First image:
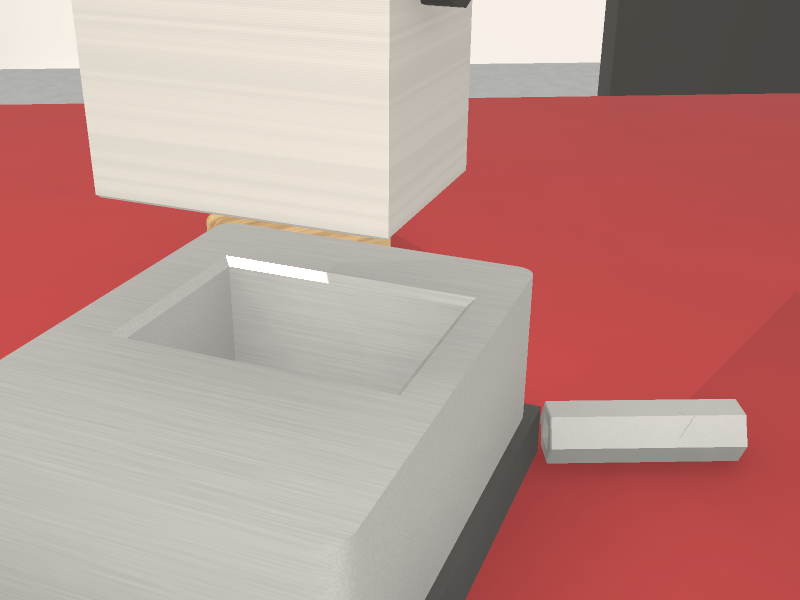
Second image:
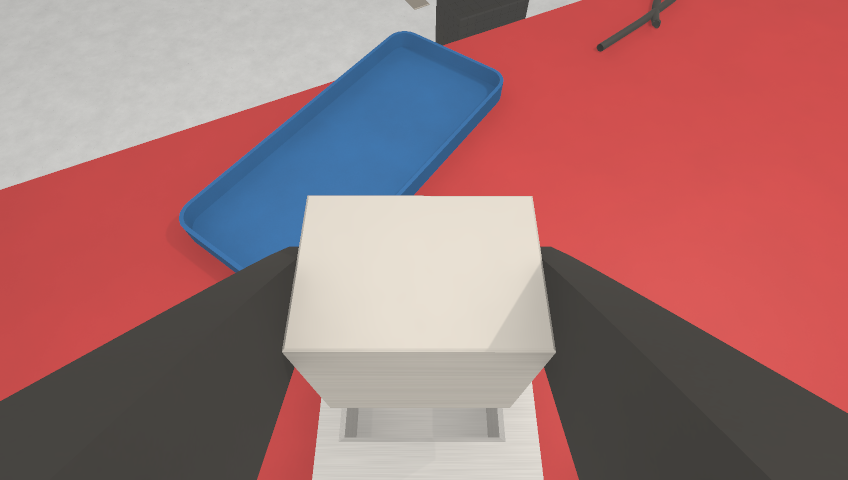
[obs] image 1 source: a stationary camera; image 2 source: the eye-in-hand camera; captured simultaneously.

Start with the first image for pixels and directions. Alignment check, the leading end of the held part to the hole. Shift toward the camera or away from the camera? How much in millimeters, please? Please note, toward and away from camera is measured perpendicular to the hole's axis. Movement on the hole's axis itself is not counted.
Away, 4.0 mm

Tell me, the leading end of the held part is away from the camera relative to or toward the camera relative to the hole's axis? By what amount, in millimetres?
Toward, 4.0 mm

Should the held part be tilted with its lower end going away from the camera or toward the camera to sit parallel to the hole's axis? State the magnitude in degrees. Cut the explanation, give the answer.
0°
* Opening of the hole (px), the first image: [300, 315]
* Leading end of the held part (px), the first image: [288, 184]
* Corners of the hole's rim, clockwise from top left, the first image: [122, 332], [228, 259], [466, 299], [394, 388]
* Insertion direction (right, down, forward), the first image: [-0.01, 0.91, 0.42]
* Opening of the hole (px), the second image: [422, 380]
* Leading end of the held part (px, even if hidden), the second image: [420, 346]
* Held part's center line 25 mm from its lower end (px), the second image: [420, 320]
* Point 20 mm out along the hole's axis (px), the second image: [422, 366]
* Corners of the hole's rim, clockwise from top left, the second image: [352, 330], [491, 330], [500, 436], [343, 436]
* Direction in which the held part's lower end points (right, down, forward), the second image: [0.00, 0.51, 0.86]
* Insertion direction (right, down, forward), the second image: [0.00, 0.52, 0.86]
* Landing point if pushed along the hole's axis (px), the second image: [420, 369]
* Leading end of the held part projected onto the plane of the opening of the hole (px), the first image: [293, 324]

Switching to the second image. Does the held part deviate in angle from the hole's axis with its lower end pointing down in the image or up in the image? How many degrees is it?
0°
